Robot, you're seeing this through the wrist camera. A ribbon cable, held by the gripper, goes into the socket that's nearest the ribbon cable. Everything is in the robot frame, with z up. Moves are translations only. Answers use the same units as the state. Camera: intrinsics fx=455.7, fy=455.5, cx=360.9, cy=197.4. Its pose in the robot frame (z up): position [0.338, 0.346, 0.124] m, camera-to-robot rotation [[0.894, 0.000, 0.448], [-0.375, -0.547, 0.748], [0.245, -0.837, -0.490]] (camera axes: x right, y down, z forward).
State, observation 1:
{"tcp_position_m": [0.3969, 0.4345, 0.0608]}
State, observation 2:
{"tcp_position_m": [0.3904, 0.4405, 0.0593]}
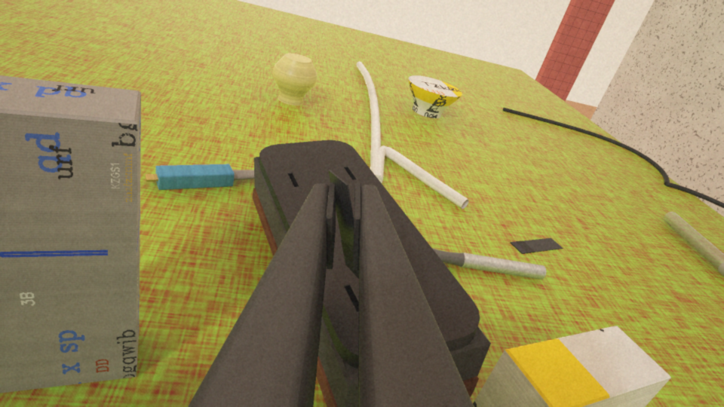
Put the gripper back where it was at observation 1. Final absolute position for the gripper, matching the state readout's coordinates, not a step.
[0.3969, 0.4345, 0.0608]
